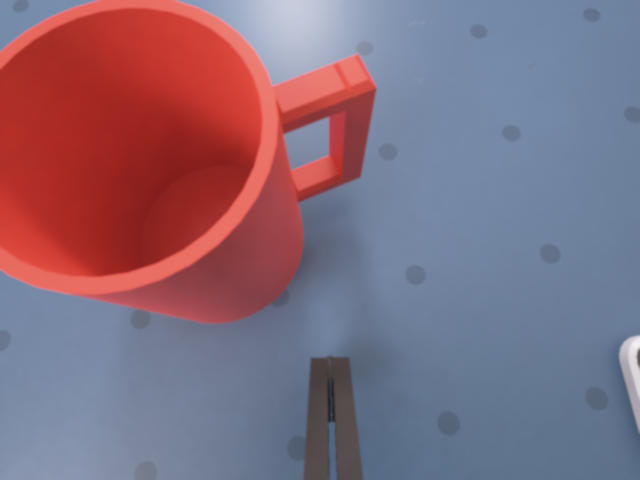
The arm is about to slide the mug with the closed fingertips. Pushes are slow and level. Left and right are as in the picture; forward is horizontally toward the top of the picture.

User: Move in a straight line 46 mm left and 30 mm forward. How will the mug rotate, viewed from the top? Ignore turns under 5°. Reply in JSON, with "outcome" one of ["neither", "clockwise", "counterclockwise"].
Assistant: {"outcome": "clockwise"}
